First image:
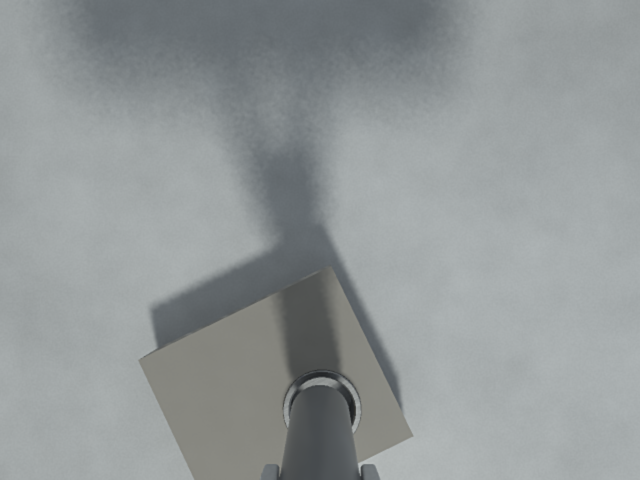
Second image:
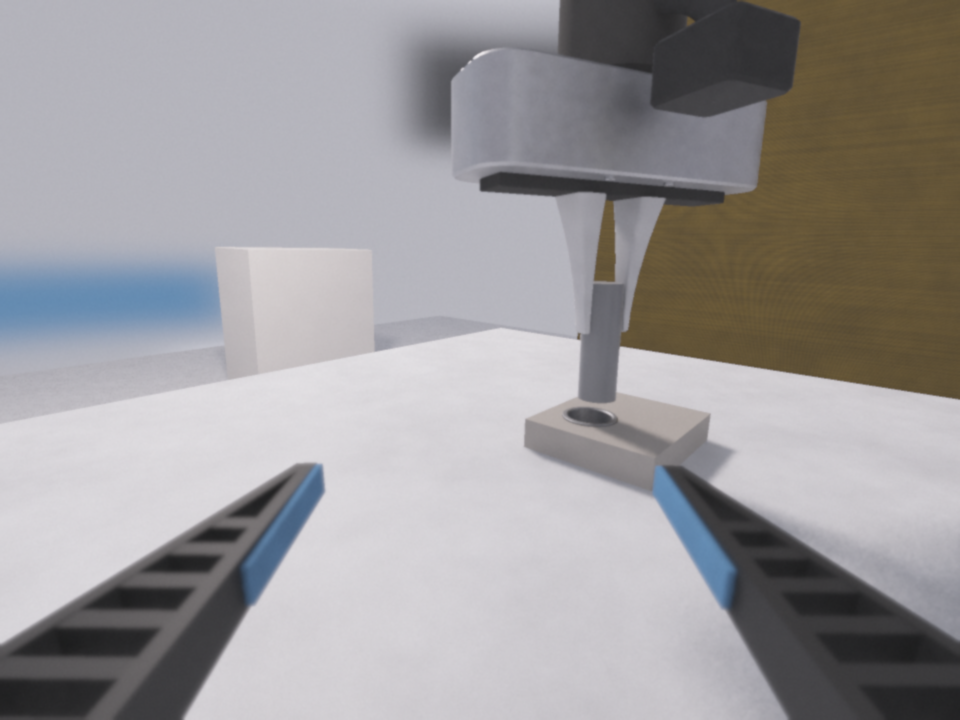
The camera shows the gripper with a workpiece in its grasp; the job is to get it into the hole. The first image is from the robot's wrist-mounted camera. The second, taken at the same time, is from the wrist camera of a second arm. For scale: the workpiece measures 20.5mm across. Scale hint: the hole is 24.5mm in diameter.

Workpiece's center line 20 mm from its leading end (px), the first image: (320, 445)
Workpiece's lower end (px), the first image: (320, 414)
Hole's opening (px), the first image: (322, 410)
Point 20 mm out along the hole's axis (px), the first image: (322, 437)
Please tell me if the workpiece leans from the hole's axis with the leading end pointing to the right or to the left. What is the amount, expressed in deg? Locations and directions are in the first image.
0.1 deg left
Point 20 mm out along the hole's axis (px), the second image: (592, 380)
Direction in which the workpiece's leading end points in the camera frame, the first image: [0.00, 0.00, 1.00]
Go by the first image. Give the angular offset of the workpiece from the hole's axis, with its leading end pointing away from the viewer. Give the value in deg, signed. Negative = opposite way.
-1.2
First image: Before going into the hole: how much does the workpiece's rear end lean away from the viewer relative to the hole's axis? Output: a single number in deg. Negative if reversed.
1.2
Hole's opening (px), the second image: (589, 415)
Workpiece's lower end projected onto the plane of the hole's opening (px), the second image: (595, 417)
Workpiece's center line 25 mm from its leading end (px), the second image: (599, 352)
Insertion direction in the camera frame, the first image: [0.00, 0.02, 1.00]
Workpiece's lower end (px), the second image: (596, 397)
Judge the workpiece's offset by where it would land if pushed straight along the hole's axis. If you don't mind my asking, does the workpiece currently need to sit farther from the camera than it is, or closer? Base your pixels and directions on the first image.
farther
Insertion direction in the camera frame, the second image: [-0.03, 0.97, 0.22]
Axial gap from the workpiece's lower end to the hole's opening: 11.0 mm
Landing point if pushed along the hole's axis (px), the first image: (320, 400)
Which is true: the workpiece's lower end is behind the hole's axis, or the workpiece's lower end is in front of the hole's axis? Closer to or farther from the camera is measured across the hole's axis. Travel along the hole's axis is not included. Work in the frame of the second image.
In front
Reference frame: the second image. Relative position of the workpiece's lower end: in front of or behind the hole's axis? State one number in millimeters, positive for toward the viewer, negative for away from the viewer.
2.4
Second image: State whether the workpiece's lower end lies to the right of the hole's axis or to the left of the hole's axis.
Right
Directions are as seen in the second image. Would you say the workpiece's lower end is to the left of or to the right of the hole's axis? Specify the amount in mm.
2.8 mm right
